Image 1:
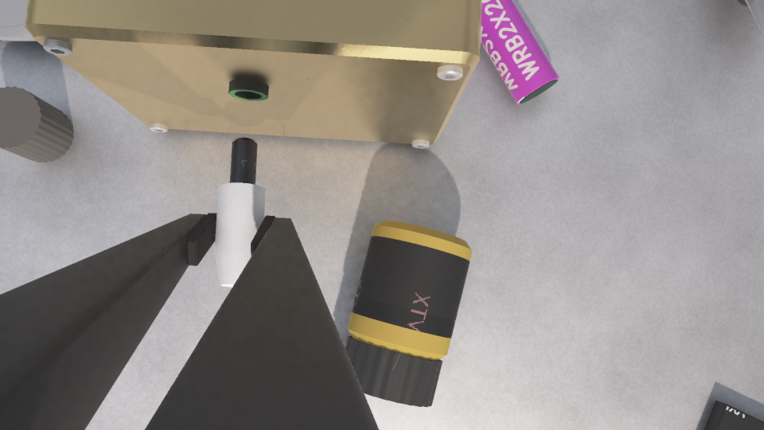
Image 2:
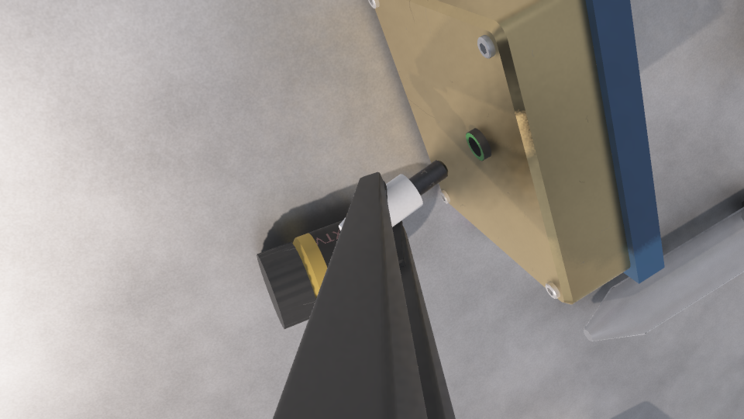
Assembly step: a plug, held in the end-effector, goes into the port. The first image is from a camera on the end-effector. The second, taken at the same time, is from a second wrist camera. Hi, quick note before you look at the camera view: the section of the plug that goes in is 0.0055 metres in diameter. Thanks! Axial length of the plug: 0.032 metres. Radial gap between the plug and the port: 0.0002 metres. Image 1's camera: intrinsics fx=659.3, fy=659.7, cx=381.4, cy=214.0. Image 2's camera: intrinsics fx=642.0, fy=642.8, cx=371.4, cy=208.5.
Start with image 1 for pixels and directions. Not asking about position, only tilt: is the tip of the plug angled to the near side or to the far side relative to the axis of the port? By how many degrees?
6° to the far side
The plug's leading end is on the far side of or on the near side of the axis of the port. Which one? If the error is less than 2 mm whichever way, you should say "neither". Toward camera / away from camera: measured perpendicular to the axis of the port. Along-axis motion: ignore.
neither
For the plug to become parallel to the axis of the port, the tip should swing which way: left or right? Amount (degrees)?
1° right
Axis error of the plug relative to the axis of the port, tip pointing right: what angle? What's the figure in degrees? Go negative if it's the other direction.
-1
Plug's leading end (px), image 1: (245, 140)
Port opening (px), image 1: (248, 95)
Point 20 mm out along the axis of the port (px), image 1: (241, 183)
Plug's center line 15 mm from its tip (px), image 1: (241, 206)
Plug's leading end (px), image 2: (443, 166)
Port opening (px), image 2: (474, 146)
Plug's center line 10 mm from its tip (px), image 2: (413, 187)
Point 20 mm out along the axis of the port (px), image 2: (411, 182)
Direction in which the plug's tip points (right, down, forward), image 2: [0.80, -0.56, 0.20]
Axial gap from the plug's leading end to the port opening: 10.4 mm
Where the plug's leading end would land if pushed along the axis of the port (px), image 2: (476, 148)
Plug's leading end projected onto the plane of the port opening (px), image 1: (248, 94)
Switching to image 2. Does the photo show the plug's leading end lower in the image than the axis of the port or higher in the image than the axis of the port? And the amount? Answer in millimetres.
0.5 mm lower
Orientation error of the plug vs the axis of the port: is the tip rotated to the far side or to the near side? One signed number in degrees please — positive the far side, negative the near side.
3
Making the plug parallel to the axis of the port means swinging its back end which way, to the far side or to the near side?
Far side
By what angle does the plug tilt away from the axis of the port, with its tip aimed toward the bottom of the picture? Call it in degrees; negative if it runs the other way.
-5
